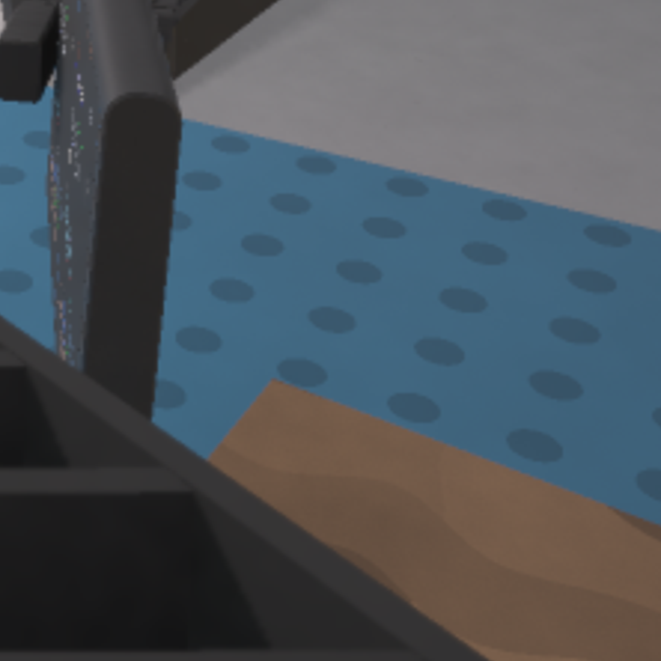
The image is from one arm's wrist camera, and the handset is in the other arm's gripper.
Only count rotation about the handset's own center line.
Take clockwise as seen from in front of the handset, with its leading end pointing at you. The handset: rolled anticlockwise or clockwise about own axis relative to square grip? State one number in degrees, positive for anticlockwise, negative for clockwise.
-3

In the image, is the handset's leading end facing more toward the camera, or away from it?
toward
